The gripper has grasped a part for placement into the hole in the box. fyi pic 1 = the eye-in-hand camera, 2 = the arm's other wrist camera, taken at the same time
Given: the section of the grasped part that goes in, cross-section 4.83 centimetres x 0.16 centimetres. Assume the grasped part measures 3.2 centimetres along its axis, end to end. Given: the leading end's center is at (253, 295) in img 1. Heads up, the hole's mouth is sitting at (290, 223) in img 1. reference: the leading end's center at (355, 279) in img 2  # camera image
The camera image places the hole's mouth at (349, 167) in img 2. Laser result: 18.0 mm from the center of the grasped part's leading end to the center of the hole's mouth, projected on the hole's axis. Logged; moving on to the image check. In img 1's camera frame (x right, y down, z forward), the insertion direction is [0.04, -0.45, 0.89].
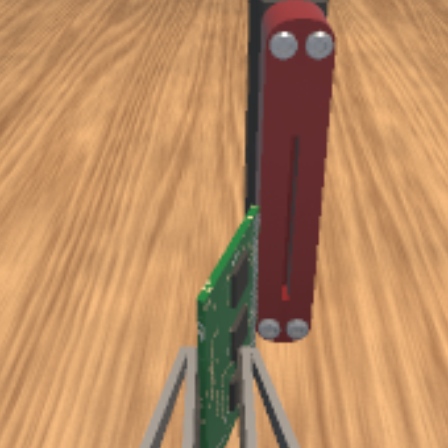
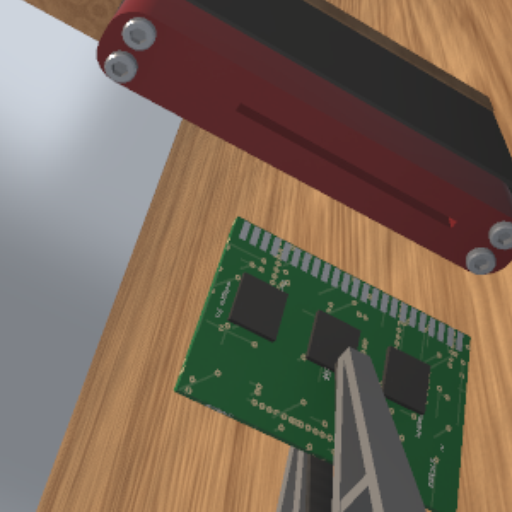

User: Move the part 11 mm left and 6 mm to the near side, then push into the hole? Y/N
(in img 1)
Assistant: No. That move goes the wrong way. Tilt the part's tail end 20.2° right and 3.7° to the far side, pivoting on its leading end. Shift the part 11 mm right and 6 mm to the near side. Then guide it straight in.

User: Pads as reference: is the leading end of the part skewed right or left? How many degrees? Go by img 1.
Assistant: right, 20.5°

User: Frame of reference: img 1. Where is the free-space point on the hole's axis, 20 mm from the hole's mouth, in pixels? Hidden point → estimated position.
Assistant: (299, 277)

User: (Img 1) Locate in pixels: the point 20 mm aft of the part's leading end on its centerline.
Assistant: (223, 358)

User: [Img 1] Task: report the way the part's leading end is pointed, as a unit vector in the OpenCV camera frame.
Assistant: [0.39, -0.41, 0.82]

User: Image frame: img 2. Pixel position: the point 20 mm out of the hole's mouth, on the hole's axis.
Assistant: (352, 230)

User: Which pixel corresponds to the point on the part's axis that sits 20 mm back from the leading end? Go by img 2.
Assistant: (334, 385)

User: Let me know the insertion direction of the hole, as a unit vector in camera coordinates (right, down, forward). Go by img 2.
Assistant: [0.04, -0.45, 0.89]

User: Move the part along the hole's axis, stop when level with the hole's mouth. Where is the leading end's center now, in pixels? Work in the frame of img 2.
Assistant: (353, 219)

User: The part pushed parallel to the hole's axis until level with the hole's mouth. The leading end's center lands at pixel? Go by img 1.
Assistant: (249, 247)

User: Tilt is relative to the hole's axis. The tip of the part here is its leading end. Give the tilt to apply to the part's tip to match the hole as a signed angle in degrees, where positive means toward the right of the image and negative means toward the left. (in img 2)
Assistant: -12.2°
